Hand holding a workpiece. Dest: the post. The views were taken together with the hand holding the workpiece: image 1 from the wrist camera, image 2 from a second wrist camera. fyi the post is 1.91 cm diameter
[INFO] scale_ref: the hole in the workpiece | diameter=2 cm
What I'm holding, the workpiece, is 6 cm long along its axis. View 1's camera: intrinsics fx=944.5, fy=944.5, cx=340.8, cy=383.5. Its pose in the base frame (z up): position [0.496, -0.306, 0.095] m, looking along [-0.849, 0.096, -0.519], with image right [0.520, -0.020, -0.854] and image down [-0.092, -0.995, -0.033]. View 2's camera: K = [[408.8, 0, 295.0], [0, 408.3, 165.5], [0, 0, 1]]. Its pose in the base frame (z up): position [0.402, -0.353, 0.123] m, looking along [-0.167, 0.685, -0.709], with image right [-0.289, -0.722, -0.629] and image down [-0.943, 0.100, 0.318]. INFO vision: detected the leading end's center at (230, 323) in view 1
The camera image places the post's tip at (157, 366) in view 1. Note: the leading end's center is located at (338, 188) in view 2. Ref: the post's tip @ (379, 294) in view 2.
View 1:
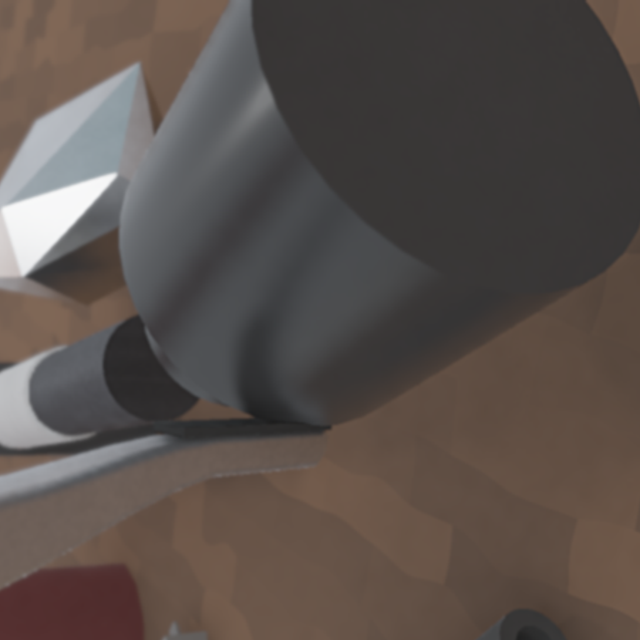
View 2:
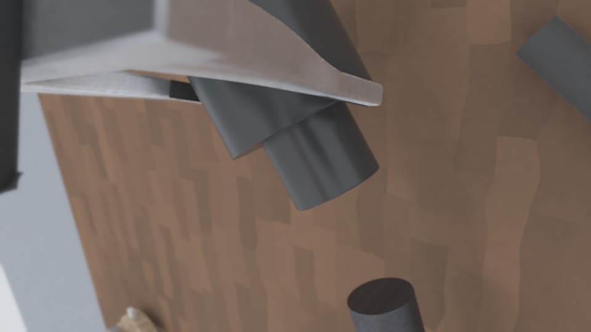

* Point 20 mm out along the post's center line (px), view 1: (203, 352)
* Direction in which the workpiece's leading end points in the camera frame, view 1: [-0.46, 0.32, 0.83]
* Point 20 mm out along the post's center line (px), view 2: (361, 230)
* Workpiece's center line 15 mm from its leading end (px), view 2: (311, 139)
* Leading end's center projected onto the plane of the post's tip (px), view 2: (369, 296)
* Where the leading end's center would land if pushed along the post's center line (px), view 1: (149, 351)
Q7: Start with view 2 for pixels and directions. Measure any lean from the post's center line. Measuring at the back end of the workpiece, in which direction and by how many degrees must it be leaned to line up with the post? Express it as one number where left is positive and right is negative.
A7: -12°
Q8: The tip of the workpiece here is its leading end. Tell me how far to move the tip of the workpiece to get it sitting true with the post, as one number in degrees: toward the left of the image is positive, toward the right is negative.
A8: 12°
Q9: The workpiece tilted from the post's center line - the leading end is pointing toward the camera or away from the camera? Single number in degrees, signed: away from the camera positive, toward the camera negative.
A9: -6
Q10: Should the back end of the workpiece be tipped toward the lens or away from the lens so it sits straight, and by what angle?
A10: Toward the lens, 6°
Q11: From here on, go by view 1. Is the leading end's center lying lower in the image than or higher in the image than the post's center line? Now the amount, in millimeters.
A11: Higher, 2.8 mm
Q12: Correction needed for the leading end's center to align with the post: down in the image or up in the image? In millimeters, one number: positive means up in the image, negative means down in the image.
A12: -2.8
